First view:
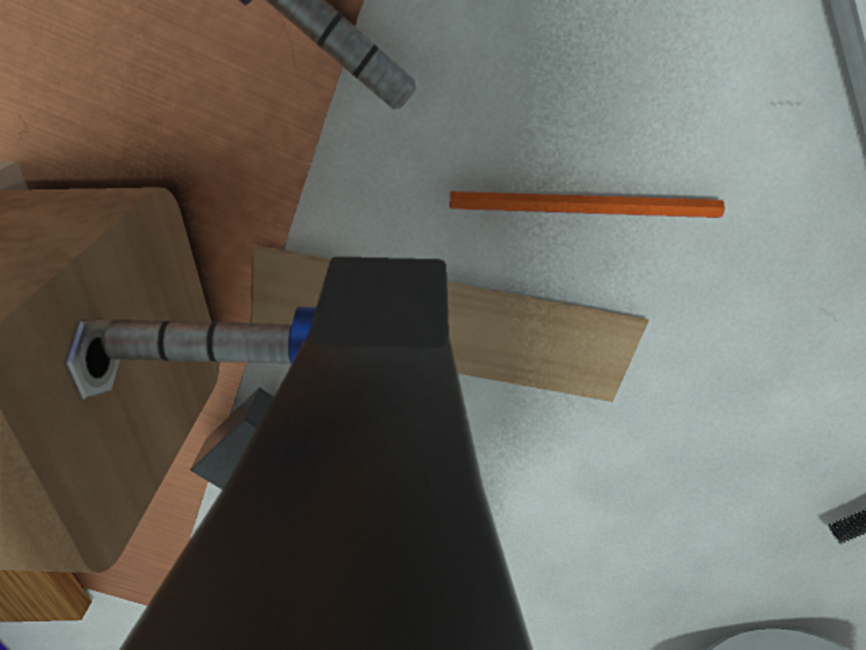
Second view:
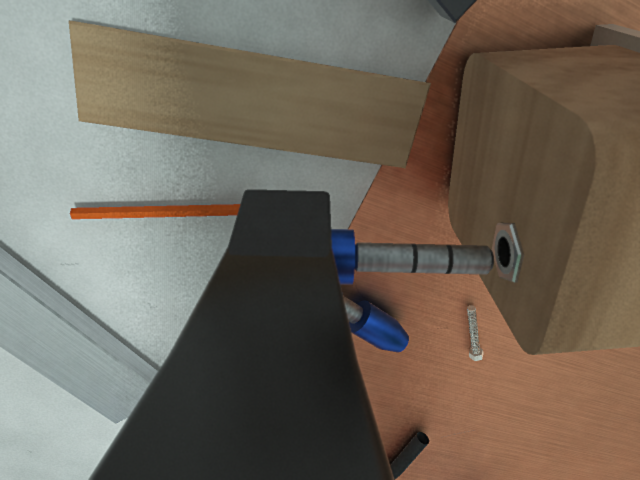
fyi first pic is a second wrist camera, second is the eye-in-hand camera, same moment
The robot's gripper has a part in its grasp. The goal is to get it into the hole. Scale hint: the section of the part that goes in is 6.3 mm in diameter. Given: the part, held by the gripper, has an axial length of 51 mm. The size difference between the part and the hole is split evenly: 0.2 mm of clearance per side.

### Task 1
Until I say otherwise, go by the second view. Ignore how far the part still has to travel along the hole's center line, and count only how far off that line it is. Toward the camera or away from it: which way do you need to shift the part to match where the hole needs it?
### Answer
Toward

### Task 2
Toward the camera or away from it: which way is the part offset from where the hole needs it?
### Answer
Away

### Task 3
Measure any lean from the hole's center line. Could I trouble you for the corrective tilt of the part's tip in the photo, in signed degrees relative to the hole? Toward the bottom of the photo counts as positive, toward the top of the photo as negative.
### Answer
-5°

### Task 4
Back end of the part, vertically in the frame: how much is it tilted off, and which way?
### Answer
5°, up
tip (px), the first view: [108, 339]
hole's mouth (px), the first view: [98, 357]
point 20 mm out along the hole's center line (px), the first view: [219, 358]
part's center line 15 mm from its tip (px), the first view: [203, 341]
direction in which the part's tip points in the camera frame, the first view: [-1.00, -0.02, -0.02]
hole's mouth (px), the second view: [504, 251]
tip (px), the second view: [490, 260]
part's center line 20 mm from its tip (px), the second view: [398, 257]
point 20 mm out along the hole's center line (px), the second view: [410, 258]
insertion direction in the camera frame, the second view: [1.00, -0.07, 0.03]
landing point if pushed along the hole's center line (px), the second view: [499, 259]
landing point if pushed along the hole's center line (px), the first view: [96, 339]

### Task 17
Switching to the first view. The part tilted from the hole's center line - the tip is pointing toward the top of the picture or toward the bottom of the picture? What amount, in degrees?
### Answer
1 degree up
